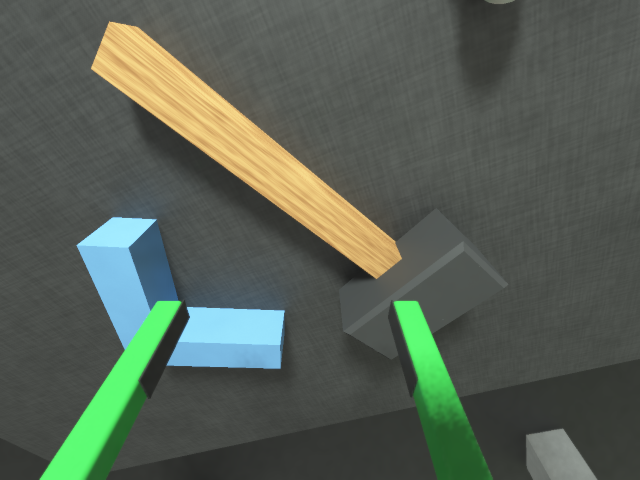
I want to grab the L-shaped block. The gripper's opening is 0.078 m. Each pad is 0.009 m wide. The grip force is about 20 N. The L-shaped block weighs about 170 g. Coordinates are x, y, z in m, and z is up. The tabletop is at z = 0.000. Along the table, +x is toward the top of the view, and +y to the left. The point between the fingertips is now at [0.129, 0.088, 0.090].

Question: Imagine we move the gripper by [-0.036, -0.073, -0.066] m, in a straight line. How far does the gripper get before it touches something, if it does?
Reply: About 0.070 m

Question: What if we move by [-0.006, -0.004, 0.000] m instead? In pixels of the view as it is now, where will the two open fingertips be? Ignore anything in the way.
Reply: [201, 318] and [398, 318]

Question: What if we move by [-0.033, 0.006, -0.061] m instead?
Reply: [228, 275] and [352, 275]
